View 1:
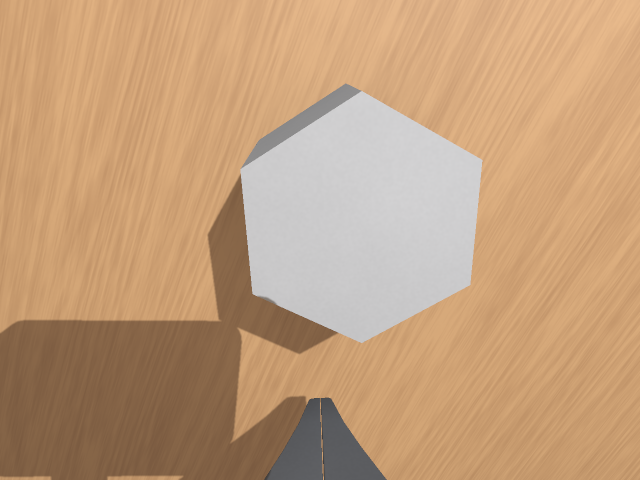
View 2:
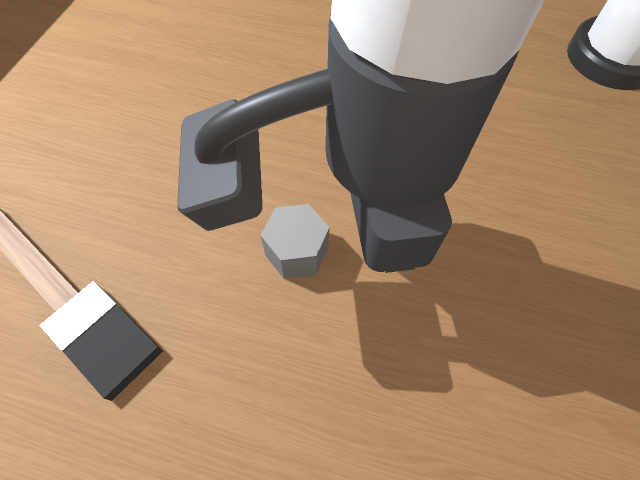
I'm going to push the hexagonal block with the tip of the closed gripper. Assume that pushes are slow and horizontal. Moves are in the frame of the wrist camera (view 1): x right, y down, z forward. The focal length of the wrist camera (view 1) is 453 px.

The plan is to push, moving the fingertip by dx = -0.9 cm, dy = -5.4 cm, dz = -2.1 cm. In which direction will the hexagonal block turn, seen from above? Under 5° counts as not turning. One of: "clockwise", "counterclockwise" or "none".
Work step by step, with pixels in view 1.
The push goes from (320, 403) to (277, 191).
In view 1, it goes mostly up.
The center of mass is at (353, 204).
The push's line passes left of the center of mass.
Pushing up, left of the center of mass, turns it clockwise.
Answer: clockwise
